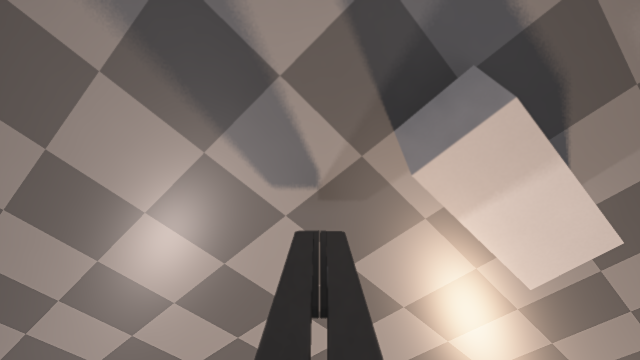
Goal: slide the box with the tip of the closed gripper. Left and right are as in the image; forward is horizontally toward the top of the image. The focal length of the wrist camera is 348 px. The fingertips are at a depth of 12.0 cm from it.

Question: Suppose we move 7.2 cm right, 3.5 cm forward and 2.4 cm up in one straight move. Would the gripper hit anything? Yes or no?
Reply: Yes
